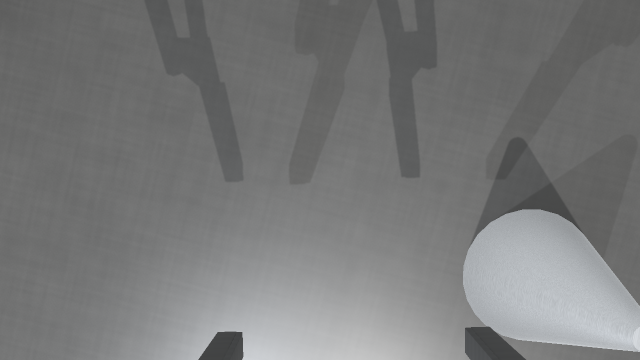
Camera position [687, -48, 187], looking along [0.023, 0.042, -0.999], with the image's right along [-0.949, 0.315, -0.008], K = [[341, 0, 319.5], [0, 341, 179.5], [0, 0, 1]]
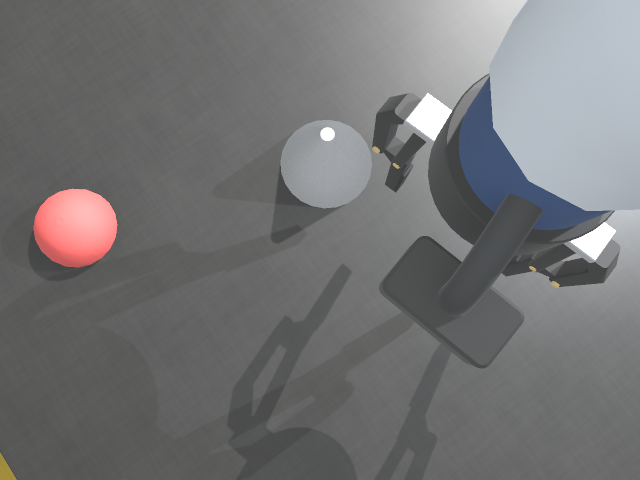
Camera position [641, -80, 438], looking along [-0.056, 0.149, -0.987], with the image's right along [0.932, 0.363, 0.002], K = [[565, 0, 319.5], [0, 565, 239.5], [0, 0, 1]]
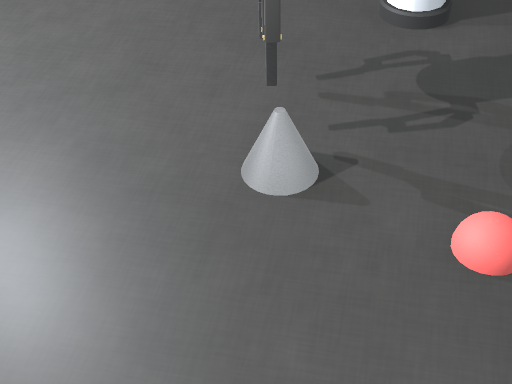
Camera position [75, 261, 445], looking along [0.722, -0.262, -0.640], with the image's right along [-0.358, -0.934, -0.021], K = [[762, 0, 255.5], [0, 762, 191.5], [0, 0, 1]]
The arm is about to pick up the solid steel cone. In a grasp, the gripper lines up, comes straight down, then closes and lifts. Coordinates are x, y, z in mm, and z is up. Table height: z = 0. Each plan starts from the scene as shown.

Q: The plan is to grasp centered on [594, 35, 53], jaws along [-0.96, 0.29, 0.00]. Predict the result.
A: It slips out of the fingers as they lift.

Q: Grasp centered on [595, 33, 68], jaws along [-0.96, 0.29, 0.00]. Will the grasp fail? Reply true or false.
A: true
